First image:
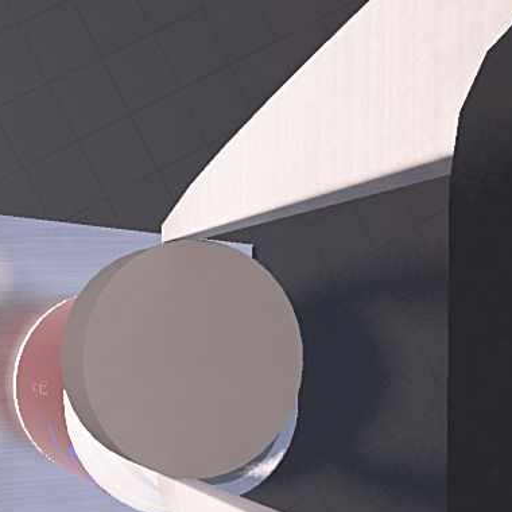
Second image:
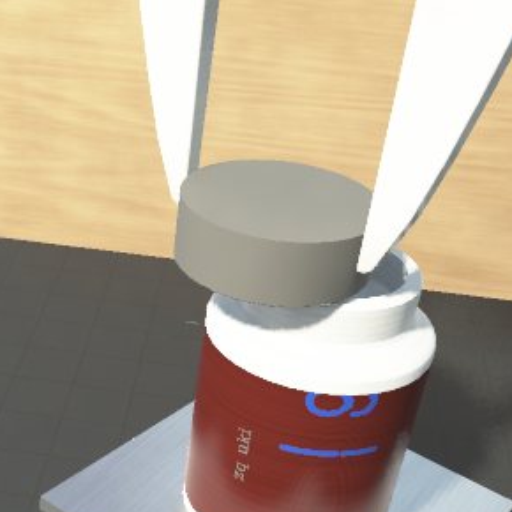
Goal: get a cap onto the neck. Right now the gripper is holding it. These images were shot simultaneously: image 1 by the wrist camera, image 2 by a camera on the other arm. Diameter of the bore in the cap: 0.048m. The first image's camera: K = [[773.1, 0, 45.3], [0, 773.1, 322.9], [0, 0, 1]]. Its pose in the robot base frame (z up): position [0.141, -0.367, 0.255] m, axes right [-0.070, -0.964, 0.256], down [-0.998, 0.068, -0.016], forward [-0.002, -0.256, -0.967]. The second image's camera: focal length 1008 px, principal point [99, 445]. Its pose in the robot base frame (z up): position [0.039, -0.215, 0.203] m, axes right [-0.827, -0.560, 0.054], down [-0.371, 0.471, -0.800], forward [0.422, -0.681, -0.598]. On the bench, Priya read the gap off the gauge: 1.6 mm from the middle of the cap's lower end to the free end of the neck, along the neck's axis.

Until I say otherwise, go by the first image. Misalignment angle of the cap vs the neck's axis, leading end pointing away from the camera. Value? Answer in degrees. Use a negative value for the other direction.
0

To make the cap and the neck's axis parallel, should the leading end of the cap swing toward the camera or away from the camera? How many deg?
0 degrees

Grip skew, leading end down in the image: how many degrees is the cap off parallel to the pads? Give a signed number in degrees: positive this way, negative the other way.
0

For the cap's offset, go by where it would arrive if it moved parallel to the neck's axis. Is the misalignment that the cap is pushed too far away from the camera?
No

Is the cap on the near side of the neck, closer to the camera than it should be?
Yes

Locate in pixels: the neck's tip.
[213, 403]

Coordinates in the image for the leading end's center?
[164, 356]

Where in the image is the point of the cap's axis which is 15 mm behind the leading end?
[192, 358]

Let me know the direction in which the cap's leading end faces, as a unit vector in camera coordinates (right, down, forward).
[-0.25, 0.02, 0.97]

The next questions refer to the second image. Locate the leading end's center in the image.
[271, 259]

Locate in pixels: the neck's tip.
[332, 263]

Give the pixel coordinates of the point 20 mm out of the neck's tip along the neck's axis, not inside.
[348, 190]

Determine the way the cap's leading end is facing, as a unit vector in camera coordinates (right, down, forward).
[-0.05, 0.80, 0.60]

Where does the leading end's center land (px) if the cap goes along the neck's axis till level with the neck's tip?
[270, 265]

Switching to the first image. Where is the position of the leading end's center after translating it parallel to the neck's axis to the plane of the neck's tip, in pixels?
[162, 356]
